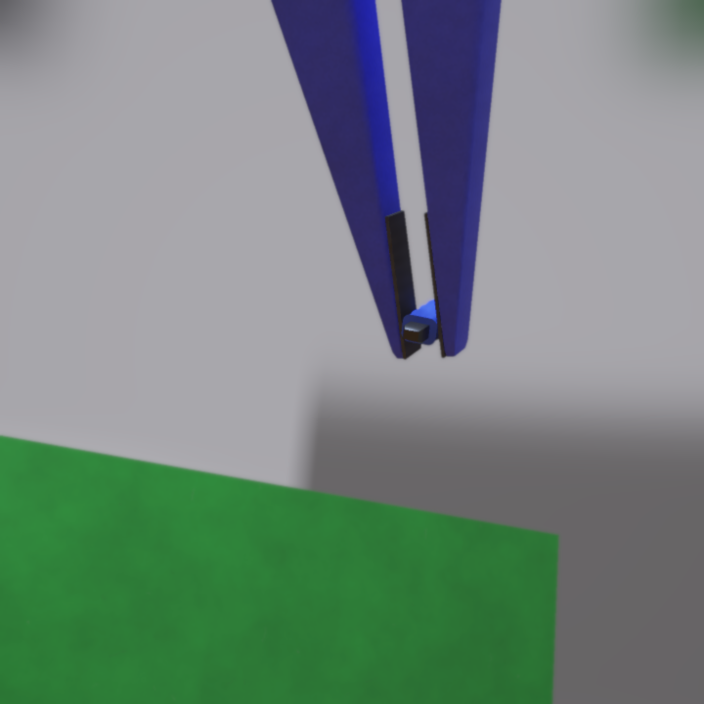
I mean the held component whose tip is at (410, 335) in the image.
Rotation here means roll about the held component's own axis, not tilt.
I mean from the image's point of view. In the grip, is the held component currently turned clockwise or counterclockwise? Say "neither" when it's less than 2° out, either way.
Clockwise
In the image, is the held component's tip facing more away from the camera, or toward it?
Toward
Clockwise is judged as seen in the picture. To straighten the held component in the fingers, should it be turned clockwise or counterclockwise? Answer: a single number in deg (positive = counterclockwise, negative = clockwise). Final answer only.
14
